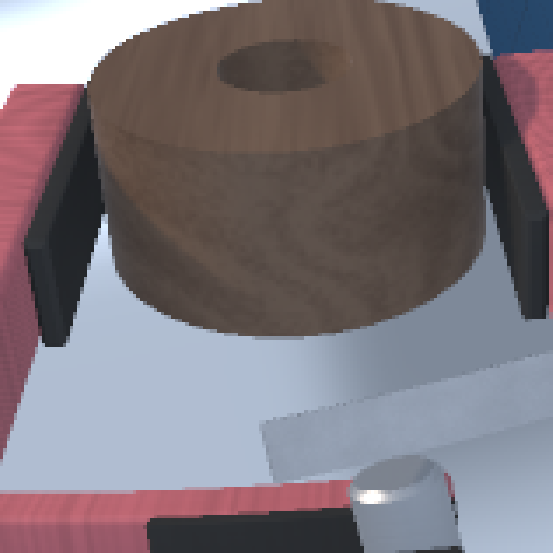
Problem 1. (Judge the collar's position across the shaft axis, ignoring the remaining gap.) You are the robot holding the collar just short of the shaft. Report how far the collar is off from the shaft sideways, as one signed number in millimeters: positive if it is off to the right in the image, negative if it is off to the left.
-3 mm
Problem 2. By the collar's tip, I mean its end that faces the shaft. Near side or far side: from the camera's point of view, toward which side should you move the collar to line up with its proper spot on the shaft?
Near side
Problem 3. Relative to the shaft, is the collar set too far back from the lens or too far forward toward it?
Too far back from the lens, 3 mm.
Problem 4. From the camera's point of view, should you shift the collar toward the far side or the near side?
The near side
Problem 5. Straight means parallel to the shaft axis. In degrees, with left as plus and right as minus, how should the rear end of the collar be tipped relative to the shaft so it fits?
+8.3°
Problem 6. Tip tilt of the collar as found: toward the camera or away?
As found, the tip is tilted 17.7° away from the camera.
